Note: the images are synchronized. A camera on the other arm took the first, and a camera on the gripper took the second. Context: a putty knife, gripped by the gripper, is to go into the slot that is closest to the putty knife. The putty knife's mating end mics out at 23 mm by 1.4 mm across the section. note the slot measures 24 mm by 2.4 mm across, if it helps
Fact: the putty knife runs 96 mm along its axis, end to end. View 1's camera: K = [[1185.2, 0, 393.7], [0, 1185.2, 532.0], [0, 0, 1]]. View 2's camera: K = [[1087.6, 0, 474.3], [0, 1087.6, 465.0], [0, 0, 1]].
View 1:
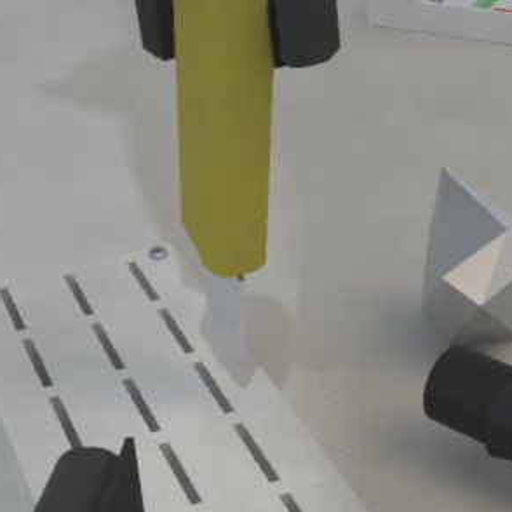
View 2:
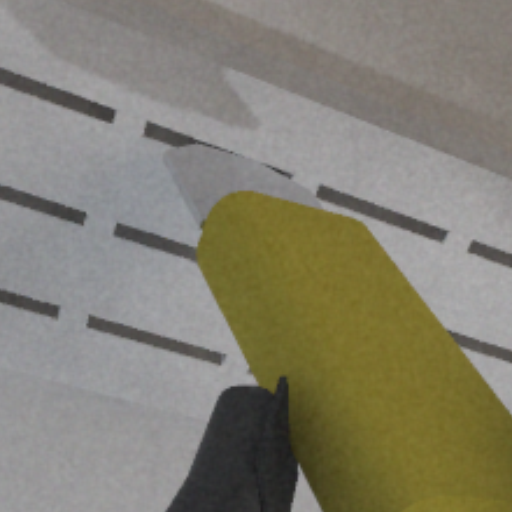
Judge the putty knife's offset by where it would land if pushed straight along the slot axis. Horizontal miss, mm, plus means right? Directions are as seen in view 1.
3 mm
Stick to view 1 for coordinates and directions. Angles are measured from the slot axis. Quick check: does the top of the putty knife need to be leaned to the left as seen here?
Yes.
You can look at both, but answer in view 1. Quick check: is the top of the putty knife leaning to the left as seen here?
No.
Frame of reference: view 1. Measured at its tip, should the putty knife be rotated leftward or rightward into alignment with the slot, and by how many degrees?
Rightward, 4°
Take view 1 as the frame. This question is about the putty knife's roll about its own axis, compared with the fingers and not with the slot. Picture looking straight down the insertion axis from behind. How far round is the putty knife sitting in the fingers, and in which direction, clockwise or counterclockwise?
28° clockwise
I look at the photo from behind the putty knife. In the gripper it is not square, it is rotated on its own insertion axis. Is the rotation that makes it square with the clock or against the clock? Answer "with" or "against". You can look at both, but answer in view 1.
against
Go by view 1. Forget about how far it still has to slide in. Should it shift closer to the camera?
Yes
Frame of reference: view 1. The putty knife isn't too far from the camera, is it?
Yes, it is.
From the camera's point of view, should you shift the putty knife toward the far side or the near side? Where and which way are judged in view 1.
The near side
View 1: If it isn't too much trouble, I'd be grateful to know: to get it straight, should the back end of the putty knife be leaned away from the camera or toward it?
Away
